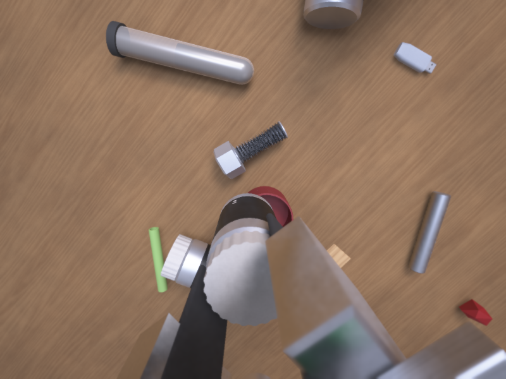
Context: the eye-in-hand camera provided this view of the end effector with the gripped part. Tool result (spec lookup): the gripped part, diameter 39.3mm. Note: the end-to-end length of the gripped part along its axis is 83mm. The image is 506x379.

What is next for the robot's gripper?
Move the gripped part 14 mm to the right and 10 mm away from the viewer. Then guide it straight in.
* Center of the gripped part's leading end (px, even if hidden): (247, 219)
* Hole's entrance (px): (266, 219)
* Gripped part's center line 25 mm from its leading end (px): (247, 232)
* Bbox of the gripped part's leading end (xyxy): [222, 195, 271, 242]
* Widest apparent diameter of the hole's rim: 51 px
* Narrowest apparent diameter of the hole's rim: 48 px
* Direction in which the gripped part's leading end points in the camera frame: [-0.04, -0.20, 0.98]
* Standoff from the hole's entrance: 21 mm
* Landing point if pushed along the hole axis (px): (247, 210)
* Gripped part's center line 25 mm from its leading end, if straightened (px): (246, 233)
